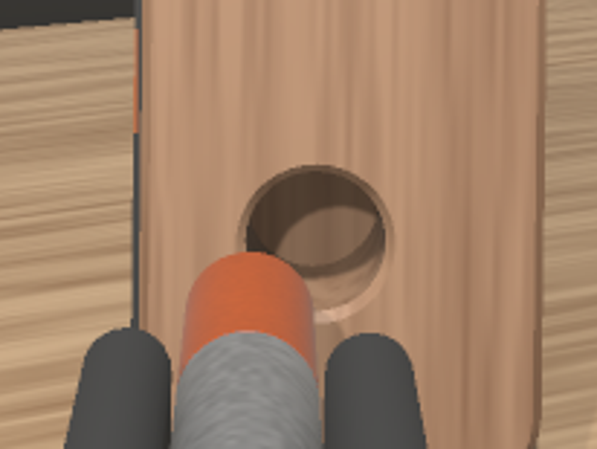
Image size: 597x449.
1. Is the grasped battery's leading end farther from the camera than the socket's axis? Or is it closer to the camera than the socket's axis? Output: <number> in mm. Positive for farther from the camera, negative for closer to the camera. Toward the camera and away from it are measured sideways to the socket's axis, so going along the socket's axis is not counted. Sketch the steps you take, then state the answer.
Tip at (249, 314), socket at (315, 244)
Gap along the axis ≈ 16.6 mm
Pushed straight in, it lands at (250, 250)
Its miss has a component of 4.2 px farther from the camera
Scale that way ≈ 11.25 px/mm
Offset = 4.2 / 11.25 = 0.4 mm
=> 0.4
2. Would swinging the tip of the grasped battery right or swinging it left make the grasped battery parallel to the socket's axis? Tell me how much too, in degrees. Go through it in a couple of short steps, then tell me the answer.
Tip at (249, 314)
20 mm back along its center line: (247, 410)
If it were straight, that would be at (247, 410)
The difference has a component of 0.2 px left
At about 13.94 px/mm, that's 0.2 / 13.94 = 0.0 mm
Its back end leans asin(0.0 / 20) = 0° that way
=> 0°
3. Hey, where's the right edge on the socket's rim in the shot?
(386, 242)
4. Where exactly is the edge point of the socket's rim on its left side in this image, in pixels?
(245, 245)
